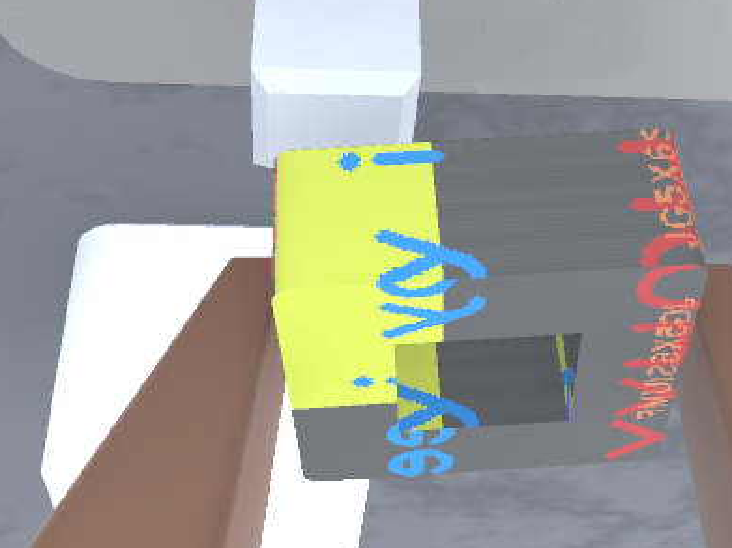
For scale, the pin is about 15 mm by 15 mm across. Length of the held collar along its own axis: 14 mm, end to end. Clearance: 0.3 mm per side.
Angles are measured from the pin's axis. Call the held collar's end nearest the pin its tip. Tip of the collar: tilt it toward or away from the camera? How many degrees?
Toward, 4°

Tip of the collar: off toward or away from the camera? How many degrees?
Away, 4°

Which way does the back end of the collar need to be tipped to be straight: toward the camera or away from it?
The back end needs to be tipped away from the camera.

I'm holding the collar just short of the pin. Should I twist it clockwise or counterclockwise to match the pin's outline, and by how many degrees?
Clockwise, 5 degrees.

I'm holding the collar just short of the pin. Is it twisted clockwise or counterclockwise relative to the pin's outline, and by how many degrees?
Counterclockwise, 5 degrees.

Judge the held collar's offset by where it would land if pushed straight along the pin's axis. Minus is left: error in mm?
12.5 mm

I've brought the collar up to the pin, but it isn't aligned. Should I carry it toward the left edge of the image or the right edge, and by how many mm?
The left edge, 12.5 mm

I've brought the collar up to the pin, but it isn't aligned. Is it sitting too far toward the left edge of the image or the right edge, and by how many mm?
The right edge, 12.5 mm

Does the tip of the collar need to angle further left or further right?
Further right

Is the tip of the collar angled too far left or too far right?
Too far left

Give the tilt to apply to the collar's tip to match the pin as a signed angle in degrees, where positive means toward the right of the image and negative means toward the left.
+2°

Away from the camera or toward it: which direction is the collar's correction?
Toward the camera.

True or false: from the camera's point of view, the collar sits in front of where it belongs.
False

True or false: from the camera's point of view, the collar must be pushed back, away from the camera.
False
